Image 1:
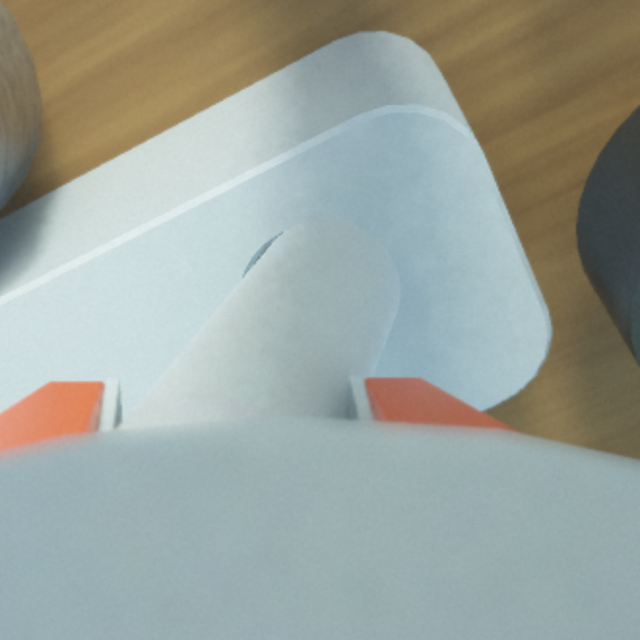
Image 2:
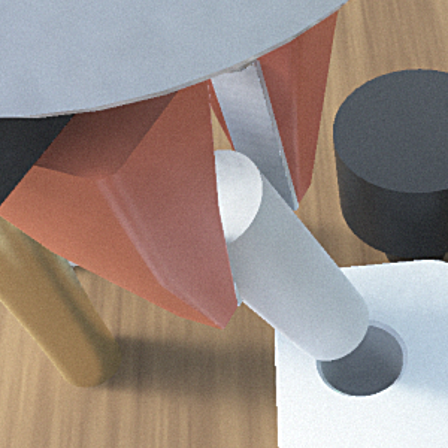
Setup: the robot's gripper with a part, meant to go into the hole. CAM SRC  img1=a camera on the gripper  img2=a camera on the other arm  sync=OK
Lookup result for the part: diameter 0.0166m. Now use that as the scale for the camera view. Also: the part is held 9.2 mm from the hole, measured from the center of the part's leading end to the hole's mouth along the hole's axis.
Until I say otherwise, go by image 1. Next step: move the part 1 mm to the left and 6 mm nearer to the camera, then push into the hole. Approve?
No. That move goes the wrong way. Tilt the part's rear end 13.8° to the right and 13.8° further from the camera, pivoting on its tip. Move the part 1 mm to the left and 6 mm further from the camera. Then guide it straight in.
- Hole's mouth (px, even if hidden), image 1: [318, 294]
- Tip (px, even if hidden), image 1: [329, 287]
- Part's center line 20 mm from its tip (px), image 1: [292, 350]
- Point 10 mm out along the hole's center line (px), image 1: [325, 336]
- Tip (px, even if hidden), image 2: [332, 323]
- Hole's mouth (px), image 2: [361, 357]
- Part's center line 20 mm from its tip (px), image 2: [293, 283]
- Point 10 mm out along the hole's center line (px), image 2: [359, 332]
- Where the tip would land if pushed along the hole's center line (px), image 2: [335, 347]
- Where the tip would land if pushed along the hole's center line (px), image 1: [322, 250]
